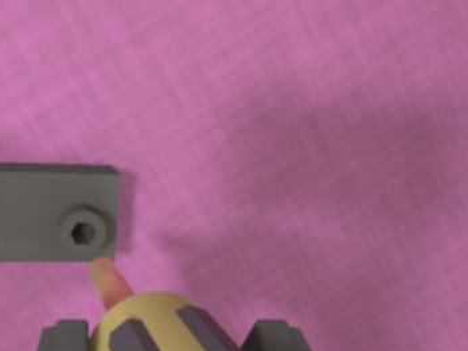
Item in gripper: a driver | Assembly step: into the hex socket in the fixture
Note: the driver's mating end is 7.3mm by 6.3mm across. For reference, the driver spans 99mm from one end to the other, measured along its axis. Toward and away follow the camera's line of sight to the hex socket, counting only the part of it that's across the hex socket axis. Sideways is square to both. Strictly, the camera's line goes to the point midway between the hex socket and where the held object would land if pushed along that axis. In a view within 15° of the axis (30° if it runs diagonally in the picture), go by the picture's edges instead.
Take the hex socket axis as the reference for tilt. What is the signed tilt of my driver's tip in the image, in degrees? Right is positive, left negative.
-3.5°
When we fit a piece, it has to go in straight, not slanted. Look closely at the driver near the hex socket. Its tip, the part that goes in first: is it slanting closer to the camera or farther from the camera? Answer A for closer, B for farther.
A
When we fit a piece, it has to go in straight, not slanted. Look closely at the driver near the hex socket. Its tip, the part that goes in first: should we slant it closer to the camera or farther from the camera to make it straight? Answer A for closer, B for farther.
B
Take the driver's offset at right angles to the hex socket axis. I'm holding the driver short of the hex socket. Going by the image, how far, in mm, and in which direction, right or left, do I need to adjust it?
0.8 mm, left
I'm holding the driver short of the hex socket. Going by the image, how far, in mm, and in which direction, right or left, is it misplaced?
0.8 mm, right
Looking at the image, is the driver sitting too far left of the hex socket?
No
